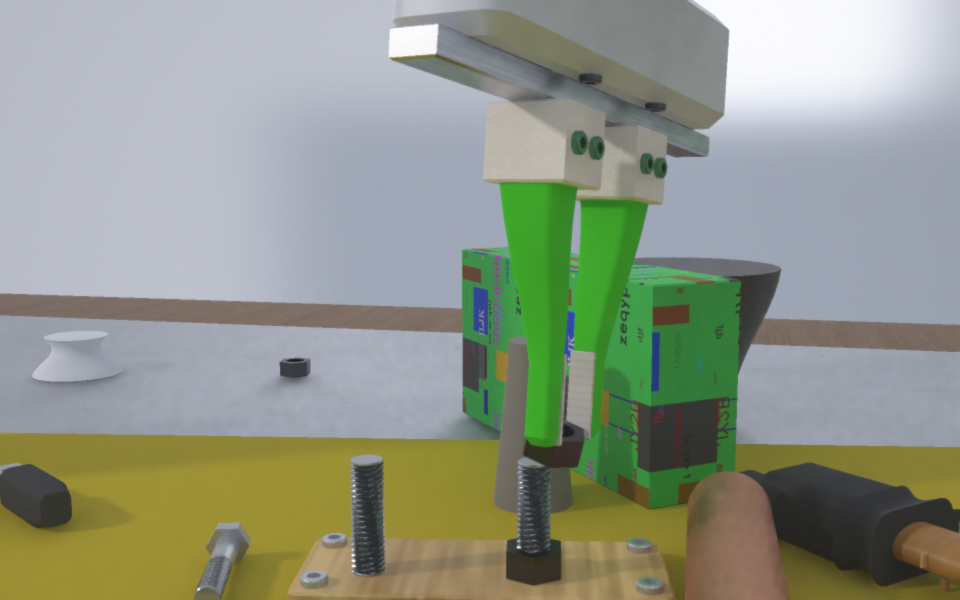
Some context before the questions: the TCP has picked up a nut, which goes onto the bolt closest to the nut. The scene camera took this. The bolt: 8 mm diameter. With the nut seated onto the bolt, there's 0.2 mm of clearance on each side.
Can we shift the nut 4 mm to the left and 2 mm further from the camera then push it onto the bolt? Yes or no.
No. Tilt the nut's upper end 12 degrees to the left and 8 degrees further from the camera, pivoting on its leading end. Then make that move, and push it straight on.
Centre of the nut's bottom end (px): (550, 455)
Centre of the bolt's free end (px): (534, 461)
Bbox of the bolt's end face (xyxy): [517, 456, 550, 465]
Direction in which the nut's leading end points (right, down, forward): [-0.20, 0.94, 0.28]
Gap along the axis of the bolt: 2 mm
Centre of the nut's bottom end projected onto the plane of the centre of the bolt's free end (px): (550, 463)
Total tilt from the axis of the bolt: 15 degrees
